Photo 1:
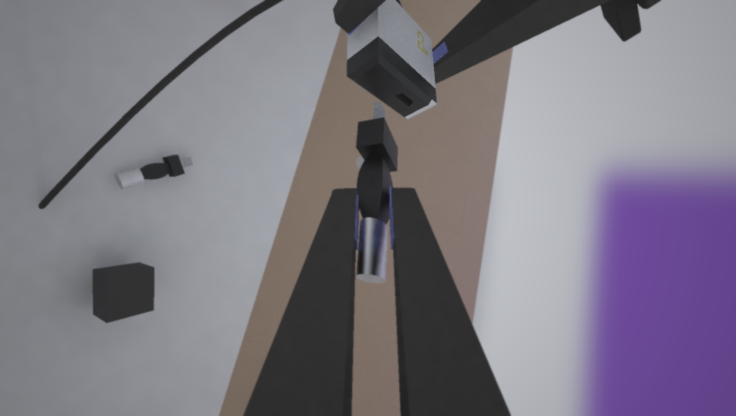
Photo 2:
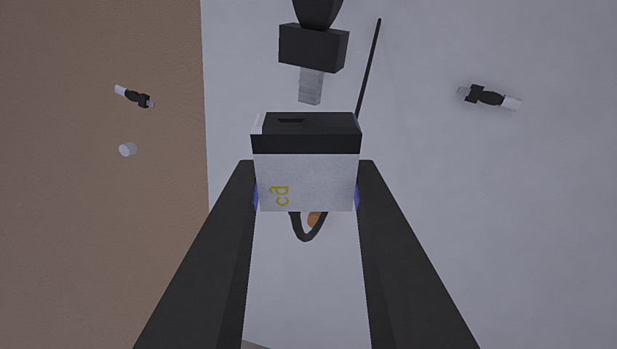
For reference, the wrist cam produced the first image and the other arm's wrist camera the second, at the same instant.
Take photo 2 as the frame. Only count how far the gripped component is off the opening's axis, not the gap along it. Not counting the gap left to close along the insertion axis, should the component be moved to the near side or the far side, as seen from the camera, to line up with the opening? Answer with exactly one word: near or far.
near
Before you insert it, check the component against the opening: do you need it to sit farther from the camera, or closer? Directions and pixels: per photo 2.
Closer
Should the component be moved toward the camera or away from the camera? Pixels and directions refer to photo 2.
toward the camera
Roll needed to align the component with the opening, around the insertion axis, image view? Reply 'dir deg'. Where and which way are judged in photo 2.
ccw 24
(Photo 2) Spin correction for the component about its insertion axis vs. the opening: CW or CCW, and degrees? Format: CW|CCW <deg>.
CCW 24
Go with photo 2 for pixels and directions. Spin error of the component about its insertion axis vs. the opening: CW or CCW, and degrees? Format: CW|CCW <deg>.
CW 24
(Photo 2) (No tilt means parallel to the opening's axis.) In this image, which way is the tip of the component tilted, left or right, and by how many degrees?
Left, 5 degrees
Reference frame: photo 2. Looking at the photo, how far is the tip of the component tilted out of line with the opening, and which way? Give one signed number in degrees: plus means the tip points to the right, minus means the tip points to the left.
-5°
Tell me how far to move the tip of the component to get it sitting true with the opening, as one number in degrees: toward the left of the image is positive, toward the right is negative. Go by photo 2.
-5°
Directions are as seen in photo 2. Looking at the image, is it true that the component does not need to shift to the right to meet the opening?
Yes
